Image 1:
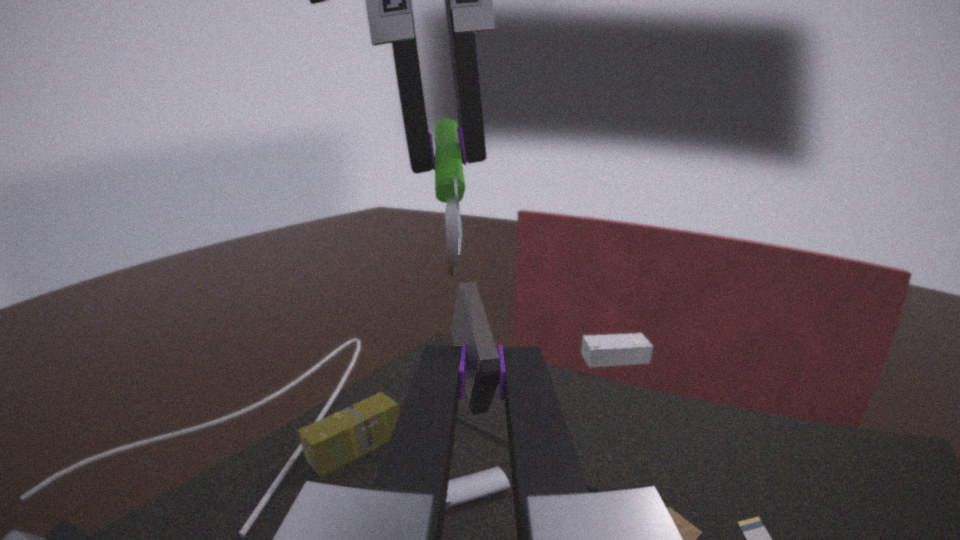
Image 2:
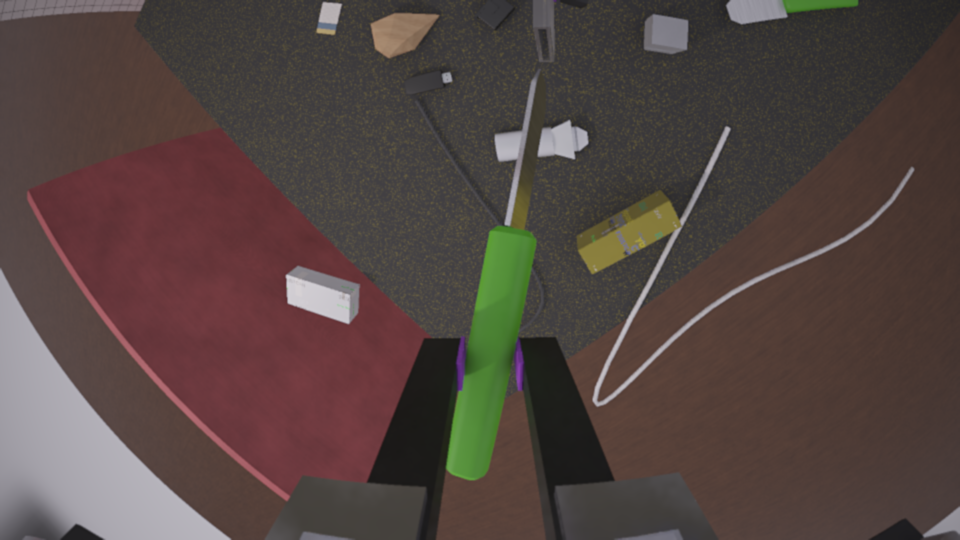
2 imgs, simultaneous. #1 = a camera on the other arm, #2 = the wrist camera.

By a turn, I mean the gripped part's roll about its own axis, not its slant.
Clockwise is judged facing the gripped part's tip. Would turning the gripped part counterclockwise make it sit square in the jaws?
yes
